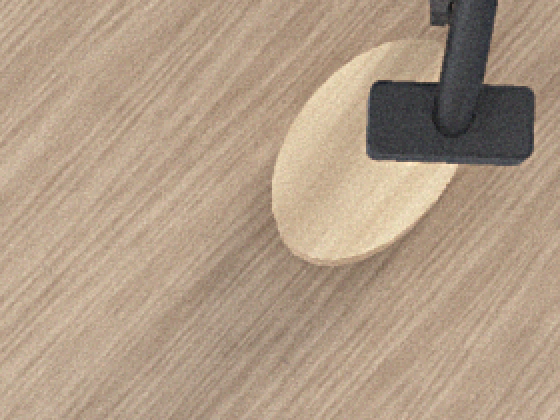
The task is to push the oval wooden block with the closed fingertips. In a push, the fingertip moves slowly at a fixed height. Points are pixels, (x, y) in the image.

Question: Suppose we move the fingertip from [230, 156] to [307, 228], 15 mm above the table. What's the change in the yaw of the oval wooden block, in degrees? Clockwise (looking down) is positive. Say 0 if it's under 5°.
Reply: -25
